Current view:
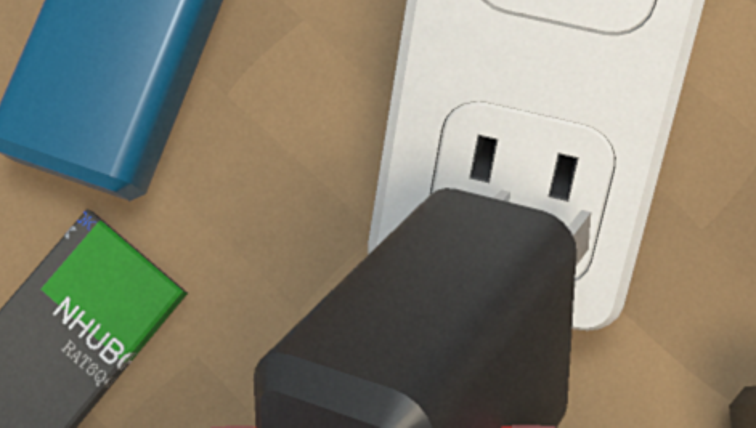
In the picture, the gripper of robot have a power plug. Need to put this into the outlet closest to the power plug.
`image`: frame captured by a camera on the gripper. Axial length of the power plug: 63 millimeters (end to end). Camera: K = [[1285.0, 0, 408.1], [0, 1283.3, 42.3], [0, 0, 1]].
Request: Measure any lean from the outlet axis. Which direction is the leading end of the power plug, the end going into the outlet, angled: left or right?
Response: right

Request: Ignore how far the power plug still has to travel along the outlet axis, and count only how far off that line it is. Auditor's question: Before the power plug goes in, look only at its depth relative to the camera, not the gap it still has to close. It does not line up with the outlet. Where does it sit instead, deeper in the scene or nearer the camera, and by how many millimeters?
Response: Deeper in the scene, 0.9 mm

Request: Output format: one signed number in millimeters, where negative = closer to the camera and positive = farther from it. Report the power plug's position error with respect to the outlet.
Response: 0.9

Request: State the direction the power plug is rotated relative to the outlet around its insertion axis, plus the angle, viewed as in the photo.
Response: counterclockwise, 8.6°

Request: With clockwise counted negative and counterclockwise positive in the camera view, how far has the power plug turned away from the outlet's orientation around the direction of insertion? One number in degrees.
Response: +8.6°
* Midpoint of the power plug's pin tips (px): (543,248)
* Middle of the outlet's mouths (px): (517,195)
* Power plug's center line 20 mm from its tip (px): (489,316)
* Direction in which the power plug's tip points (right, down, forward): [0.46, -0.34, 0.82]
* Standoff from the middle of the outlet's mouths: 11.6 mm
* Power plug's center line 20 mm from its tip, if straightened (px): (528,325)
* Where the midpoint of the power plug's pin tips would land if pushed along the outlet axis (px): (551,209)
